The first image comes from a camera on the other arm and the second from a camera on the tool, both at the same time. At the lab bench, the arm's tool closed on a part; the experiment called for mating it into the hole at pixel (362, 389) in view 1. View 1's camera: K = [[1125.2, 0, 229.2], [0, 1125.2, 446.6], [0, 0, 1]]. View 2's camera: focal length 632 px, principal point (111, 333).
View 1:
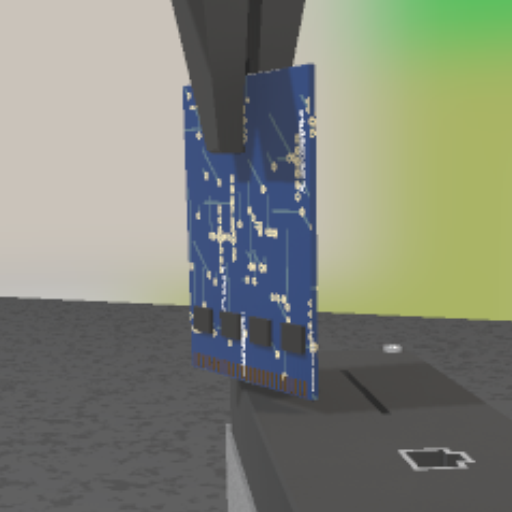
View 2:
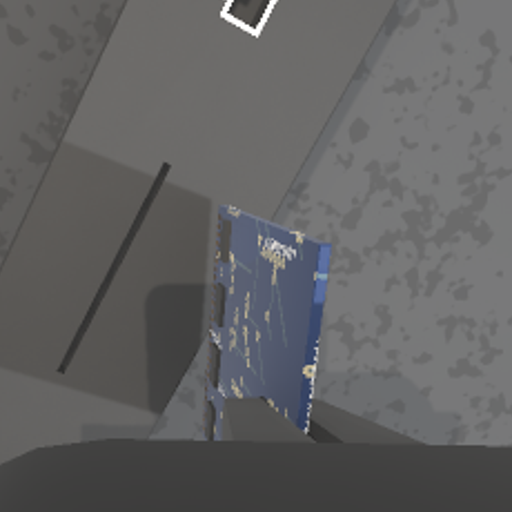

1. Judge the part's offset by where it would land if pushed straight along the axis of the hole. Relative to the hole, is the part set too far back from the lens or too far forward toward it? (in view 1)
Too far forward toward the lens, 4.0 mm.
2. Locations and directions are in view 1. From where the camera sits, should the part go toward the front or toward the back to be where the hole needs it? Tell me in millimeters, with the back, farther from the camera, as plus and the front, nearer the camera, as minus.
+4.0 mm
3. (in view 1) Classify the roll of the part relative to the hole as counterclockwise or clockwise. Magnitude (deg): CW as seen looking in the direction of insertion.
Counterclockwise, 25°
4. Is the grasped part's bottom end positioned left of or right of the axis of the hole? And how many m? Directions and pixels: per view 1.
Left, 0.0270 m
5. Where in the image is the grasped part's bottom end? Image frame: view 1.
(249, 381)
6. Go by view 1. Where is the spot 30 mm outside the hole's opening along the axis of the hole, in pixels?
(362, 263)
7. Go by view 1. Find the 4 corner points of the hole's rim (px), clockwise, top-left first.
(339, 370), (347, 370), (391, 413), (381, 413)
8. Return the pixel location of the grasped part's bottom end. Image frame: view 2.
(213, 323)
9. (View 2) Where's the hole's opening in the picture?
(111, 272)
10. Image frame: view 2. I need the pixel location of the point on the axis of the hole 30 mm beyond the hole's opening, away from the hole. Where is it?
(114, 299)
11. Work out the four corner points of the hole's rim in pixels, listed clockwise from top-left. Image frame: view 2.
(163, 163), (170, 167), (64, 372), (57, 369)
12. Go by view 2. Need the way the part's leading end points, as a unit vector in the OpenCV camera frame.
[-0.02, -0.27, 0.96]
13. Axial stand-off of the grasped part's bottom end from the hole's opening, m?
0.0030 m
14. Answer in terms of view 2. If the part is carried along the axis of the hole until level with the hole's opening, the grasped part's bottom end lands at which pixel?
(210, 320)
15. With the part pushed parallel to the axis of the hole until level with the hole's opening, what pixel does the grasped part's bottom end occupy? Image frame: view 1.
(250, 394)
